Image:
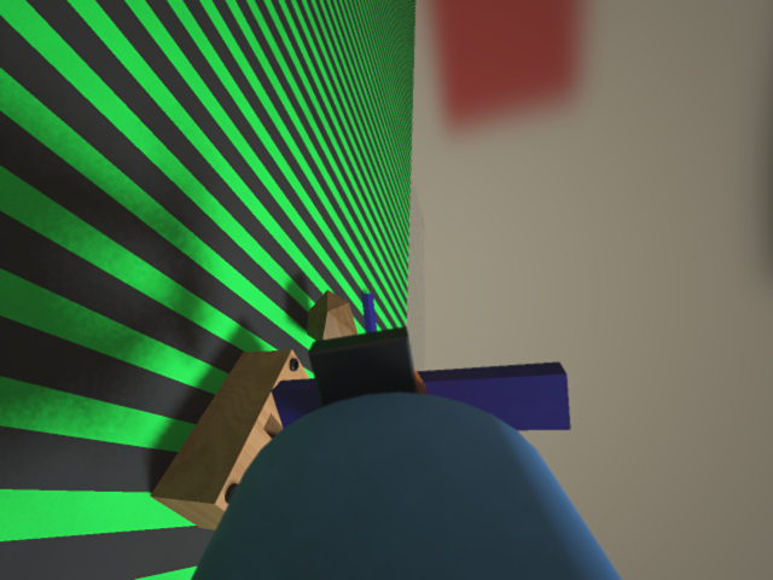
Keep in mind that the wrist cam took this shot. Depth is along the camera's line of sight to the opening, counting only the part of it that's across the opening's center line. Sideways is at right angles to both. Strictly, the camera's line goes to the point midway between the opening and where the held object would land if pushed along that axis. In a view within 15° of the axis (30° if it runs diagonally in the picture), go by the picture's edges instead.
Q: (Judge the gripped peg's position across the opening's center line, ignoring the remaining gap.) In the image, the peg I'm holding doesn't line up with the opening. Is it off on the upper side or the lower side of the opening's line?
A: upper

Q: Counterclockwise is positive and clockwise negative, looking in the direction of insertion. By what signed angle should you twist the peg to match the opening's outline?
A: +22°

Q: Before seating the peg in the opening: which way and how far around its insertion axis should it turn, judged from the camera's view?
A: counterclockwise 22°

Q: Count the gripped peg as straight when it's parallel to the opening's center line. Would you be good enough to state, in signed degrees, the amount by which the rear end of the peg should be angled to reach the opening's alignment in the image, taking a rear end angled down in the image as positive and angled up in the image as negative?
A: +2°

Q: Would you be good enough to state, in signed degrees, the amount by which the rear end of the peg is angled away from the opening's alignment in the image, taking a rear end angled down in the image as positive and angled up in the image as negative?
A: -2°

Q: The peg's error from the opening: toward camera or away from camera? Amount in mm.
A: Toward camera, 22.5 mm.
